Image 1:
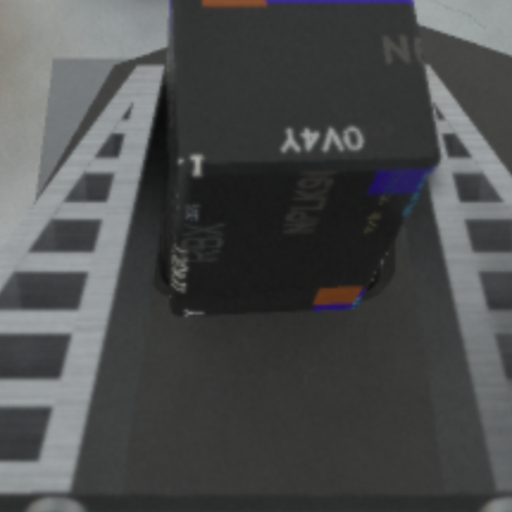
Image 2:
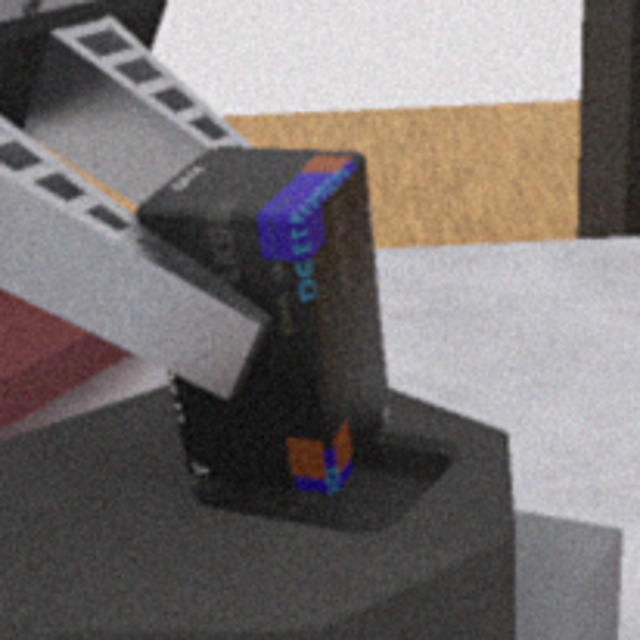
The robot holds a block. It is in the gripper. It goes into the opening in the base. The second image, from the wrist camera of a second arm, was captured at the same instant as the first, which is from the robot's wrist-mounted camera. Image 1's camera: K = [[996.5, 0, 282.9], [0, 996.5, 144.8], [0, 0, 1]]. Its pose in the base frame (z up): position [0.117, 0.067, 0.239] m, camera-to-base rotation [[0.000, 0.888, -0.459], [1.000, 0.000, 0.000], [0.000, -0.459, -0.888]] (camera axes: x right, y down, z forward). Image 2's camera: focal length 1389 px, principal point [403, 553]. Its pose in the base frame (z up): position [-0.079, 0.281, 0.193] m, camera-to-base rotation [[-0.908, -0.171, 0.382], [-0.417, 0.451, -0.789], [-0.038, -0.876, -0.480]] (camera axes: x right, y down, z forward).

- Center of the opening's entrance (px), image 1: [271, 186]
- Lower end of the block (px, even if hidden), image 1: [258, 226]
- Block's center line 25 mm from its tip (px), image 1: [275, 161]
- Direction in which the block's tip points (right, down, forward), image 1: [-0.12, 0.46, 0.88]
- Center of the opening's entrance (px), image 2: [329, 472]
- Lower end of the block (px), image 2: [292, 446]
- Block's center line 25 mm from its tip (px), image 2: [275, 332]
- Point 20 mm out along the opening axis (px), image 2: [322, 376]
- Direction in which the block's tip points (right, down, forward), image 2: [0.08, 0.81, 0.58]
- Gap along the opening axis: 3.2 mm
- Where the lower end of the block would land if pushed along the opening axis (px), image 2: [293, 461]
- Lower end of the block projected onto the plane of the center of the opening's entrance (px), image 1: [259, 233]

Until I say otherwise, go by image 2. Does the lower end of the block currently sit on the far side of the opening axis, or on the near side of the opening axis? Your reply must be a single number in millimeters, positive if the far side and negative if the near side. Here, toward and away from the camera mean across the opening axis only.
6.3

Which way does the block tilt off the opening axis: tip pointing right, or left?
Right

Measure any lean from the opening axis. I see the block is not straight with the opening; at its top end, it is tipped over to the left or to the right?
It is tipped to the left.

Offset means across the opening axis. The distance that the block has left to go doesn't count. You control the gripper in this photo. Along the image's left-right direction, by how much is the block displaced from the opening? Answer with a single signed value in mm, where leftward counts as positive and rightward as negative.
+6.9 mm

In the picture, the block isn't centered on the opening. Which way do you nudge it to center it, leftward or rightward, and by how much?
Rightward, 6.9 mm

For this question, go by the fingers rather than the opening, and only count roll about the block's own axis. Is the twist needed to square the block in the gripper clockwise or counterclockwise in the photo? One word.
clockwise

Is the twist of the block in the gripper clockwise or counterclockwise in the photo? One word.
counterclockwise

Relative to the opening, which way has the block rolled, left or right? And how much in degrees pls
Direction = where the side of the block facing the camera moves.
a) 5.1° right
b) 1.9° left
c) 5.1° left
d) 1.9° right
a

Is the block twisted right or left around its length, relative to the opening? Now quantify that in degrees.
5.1° right

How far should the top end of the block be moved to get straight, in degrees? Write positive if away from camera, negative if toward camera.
+6.2°

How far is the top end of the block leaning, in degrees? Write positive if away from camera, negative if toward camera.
-6.2°
